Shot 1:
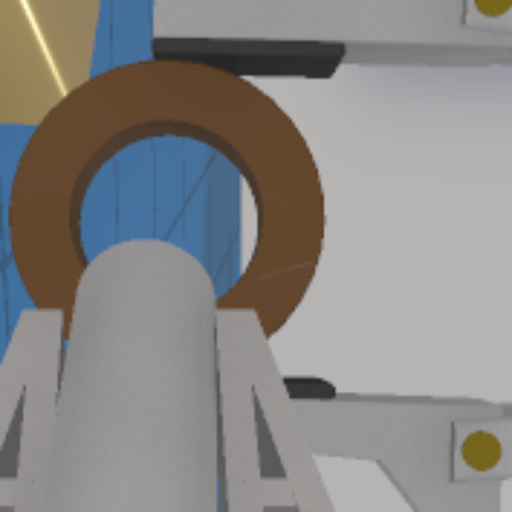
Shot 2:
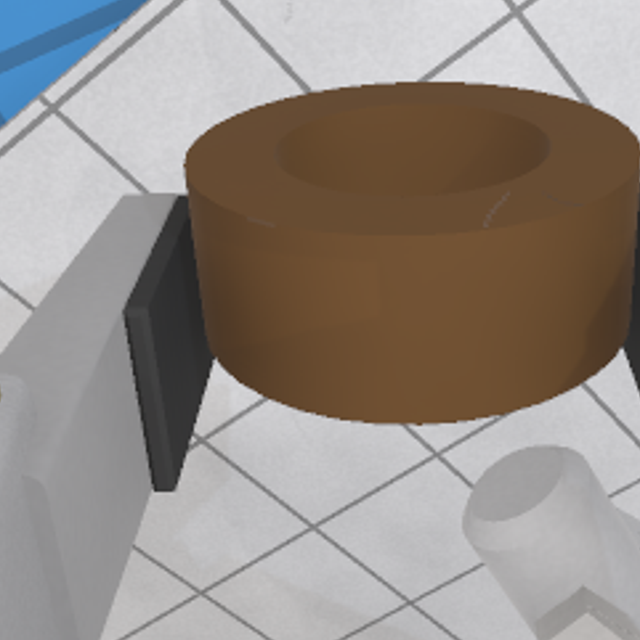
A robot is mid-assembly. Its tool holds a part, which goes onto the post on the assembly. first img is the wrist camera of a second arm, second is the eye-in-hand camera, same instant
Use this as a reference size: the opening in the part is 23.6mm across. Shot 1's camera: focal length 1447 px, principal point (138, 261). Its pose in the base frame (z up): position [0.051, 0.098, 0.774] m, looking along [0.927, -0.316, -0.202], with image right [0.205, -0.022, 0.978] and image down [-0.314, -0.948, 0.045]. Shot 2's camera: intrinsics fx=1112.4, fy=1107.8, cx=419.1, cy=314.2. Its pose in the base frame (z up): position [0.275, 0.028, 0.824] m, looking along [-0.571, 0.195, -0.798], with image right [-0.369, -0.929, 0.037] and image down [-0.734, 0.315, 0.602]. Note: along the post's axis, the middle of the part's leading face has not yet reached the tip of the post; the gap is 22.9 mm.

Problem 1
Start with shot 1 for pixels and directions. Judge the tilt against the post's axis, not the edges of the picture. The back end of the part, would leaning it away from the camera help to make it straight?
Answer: No

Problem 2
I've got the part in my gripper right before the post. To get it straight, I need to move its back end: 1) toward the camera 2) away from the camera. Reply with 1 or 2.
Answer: 1

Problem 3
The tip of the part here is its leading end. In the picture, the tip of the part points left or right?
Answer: left

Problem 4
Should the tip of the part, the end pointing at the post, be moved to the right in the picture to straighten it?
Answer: Yes

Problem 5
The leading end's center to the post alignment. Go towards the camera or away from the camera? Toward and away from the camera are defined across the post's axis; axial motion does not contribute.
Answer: towards
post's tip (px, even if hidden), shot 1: (146, 293)
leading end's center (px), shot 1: (166, 217)
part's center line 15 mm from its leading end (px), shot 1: (168, 224)
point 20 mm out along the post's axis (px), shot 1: (152, 214)
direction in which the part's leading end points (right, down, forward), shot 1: [-0.04, -0.03, -1.00]
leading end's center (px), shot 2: (417, 311)
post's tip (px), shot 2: (515, 482)
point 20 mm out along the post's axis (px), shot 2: (417, 334)
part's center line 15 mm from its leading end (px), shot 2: (412, 157)
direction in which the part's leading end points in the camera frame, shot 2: [0.03, 0.88, 0.47]
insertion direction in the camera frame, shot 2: [0.50, 0.77, 0.40]
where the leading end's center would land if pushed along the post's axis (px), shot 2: (530, 485)
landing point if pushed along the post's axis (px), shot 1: (160, 307)

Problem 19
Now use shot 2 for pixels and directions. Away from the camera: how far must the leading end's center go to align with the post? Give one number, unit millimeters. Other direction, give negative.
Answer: 2

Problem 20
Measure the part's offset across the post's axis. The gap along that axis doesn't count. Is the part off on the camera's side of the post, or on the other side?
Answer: the camera's side
